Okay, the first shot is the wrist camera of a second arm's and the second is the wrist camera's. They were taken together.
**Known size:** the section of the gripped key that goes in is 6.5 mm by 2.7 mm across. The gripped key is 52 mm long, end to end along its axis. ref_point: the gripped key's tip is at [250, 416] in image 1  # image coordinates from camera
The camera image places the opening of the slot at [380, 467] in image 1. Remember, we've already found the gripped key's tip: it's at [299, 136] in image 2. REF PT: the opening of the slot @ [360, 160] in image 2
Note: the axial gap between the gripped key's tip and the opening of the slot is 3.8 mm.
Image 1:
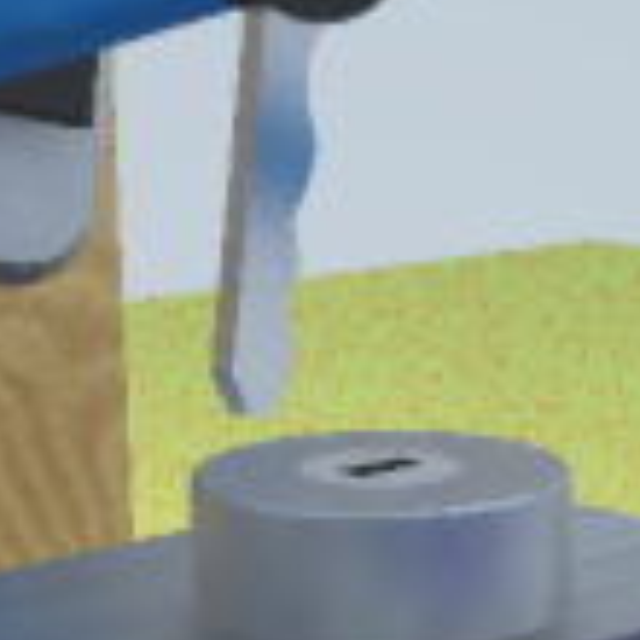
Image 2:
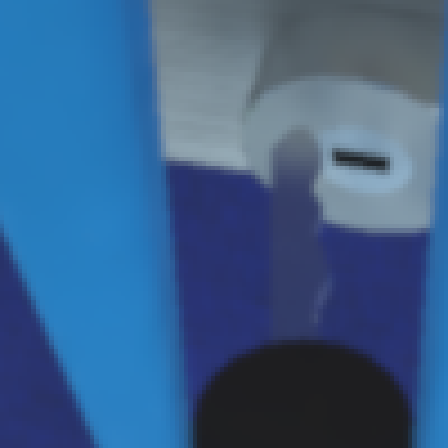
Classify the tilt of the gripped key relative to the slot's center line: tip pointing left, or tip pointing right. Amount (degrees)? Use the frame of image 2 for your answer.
left, 12°

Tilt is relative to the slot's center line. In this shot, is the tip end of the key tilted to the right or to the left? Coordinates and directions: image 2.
It's tilted to the left.

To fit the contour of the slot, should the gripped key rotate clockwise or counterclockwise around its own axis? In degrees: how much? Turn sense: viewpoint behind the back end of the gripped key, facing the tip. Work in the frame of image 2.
Can't tell exactly from this view: probably between 22° clockwise and 6° counterclockwise. A closer look or another angle would help.

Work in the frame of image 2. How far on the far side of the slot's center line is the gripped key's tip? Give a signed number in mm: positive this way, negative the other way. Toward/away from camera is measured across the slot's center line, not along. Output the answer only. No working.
-6.7

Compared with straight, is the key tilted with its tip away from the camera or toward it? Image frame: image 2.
It's tilted with its tip away from the camera.

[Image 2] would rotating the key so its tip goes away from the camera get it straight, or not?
no

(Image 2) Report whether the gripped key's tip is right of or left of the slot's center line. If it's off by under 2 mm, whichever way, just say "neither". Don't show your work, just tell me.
left

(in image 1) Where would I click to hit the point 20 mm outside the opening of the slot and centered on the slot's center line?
[376, 204]

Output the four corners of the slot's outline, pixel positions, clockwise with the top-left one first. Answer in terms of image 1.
[332, 471], [399, 457], [427, 463], [360, 478]

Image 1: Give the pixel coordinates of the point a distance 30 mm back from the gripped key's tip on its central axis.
[287, 22]

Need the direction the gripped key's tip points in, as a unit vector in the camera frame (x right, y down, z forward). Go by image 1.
[-0.10, 0.99, 0.06]

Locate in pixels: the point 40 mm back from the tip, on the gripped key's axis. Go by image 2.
[302, 430]

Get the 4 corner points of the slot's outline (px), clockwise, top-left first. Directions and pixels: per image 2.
[331, 147], [390, 157], [389, 173], [331, 163]

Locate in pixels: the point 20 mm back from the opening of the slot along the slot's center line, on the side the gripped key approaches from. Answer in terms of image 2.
[325, 298]

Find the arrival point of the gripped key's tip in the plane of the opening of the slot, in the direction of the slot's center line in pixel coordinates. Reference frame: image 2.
[307, 111]

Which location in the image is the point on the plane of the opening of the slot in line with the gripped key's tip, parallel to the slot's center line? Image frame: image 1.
[251, 465]

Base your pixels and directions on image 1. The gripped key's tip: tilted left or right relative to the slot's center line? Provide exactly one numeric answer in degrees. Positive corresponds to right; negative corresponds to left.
-7

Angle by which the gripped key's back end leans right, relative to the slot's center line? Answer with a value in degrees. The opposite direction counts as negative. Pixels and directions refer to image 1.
+7
